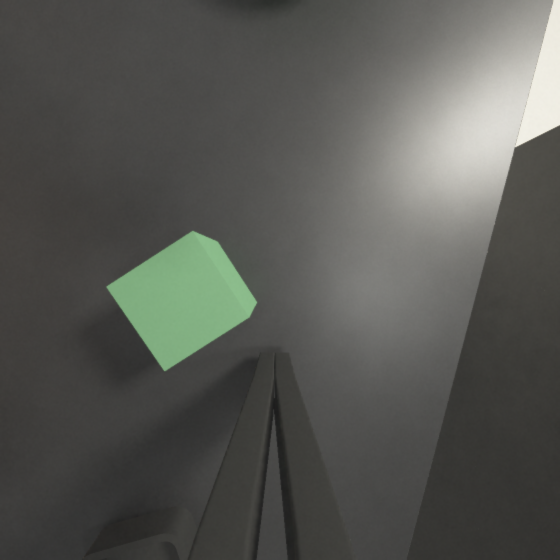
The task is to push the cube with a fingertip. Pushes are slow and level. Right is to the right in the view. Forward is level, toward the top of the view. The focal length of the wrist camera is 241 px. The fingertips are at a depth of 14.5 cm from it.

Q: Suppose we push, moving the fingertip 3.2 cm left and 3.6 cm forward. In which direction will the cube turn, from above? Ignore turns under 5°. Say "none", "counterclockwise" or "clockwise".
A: none
